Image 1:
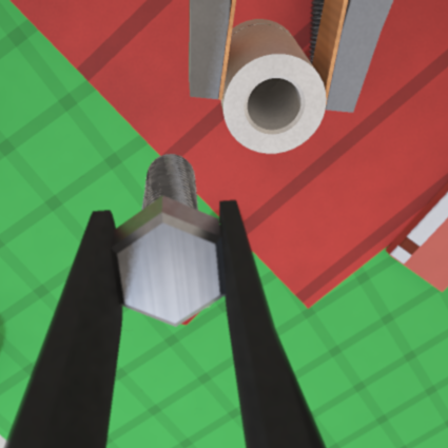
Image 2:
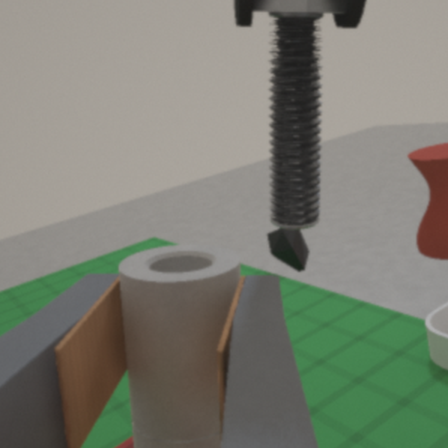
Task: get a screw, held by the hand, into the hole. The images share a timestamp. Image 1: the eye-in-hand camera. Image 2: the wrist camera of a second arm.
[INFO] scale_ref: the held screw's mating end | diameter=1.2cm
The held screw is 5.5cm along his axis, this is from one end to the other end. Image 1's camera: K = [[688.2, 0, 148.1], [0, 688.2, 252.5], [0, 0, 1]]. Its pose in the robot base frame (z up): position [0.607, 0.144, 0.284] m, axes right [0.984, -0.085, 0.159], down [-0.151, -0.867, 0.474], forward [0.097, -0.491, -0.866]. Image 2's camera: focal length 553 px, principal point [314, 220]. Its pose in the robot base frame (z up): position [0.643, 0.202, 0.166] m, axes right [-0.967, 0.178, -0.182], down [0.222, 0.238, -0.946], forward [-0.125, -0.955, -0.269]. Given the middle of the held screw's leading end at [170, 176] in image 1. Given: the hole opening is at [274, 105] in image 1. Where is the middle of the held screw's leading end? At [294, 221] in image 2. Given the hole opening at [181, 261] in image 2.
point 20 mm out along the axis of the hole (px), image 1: [286, 135]
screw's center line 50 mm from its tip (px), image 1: [169, 261]
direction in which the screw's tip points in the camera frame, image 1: [0.03, -0.40, 0.92]
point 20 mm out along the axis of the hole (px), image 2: [175, 162]
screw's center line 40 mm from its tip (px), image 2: [295, 41]
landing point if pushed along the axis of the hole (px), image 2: [294, 236]
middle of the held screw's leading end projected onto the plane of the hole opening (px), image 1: [170, 170]
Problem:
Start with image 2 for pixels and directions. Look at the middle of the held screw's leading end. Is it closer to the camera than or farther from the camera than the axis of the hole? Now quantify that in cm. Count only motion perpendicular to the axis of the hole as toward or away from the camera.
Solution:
farther, 1.6 cm
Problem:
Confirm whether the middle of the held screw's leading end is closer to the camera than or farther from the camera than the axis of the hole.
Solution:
farther
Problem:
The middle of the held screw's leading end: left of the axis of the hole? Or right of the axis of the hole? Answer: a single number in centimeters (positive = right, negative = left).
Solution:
2.5
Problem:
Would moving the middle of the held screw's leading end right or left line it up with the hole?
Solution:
left
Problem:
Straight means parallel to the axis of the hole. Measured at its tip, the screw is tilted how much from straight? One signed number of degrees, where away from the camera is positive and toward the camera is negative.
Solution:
+6.0°
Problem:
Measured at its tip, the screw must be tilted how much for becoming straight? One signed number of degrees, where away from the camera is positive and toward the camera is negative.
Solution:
-6.0°
